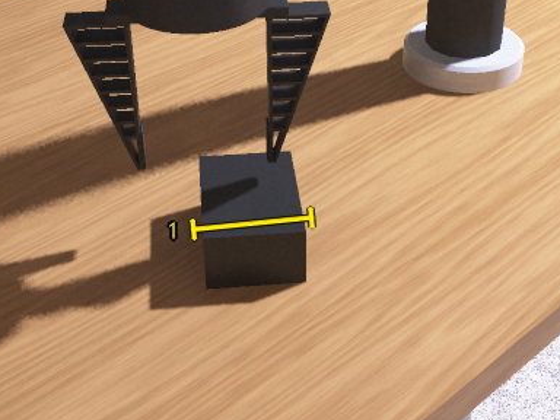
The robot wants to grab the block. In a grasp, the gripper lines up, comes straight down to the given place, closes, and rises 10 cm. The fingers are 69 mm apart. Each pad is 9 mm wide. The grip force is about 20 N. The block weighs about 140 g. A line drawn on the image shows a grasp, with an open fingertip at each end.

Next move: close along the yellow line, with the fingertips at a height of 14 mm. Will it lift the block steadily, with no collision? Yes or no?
Yes
